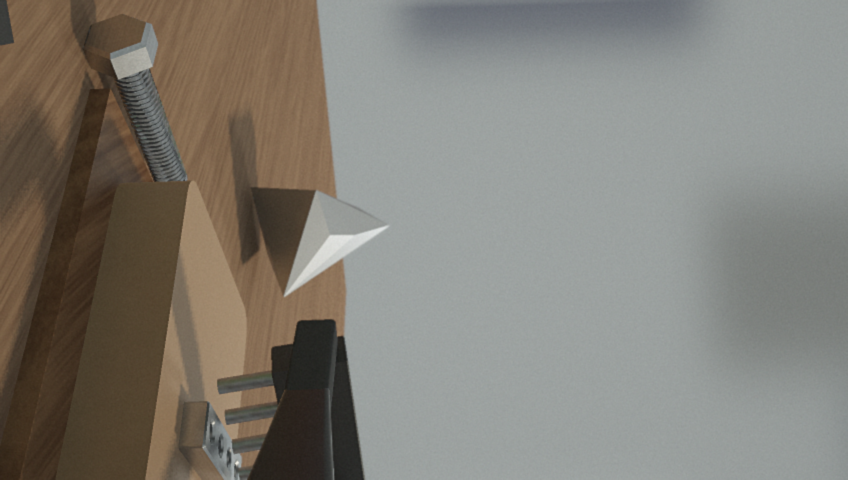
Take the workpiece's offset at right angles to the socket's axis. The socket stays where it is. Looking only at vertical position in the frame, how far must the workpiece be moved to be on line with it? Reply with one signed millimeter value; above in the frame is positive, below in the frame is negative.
-4.0 mm
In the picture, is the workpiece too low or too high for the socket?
It's too high in the picture.
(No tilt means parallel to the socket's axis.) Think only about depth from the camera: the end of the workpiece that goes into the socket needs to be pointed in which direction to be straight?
Away from the camera
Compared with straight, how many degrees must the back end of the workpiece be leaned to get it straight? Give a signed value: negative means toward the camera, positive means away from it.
-4°
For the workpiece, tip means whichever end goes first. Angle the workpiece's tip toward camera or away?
away
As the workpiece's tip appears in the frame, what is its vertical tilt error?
Tip tilted down
